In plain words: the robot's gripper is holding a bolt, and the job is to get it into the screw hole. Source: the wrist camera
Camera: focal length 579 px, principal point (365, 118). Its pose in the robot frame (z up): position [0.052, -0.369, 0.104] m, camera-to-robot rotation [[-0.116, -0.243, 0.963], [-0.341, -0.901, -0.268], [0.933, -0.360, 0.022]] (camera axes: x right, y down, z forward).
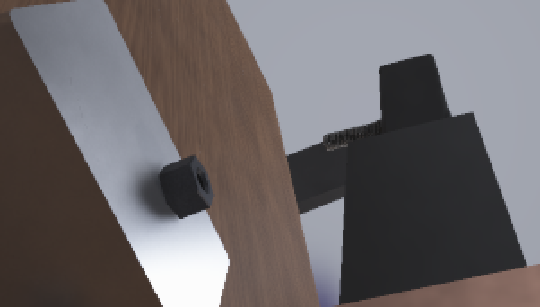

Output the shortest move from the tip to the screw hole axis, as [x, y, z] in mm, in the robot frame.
[-2.4, 3.4, 0.0]

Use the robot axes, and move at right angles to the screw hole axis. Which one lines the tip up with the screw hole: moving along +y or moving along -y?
+y

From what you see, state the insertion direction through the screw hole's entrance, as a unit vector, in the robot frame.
[0.00, 0.00, -1.00]

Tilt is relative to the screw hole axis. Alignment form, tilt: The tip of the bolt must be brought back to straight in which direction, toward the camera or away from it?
The tip must be brought back 18° toward the camera.

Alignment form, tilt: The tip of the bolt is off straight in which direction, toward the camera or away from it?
The tip is off straight by 18° away from the camera.

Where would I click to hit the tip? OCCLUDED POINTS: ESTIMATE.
(326, 142)

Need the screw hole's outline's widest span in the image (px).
21

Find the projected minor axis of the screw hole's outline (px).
6

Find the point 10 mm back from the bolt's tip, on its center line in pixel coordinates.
(358, 134)

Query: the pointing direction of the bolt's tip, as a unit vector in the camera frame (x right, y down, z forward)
[-0.93, 0.24, 0.28]

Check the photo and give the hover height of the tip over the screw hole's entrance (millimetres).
36.1

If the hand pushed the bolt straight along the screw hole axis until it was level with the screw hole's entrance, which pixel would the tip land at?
(209, 187)

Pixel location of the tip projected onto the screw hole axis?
(322, 134)
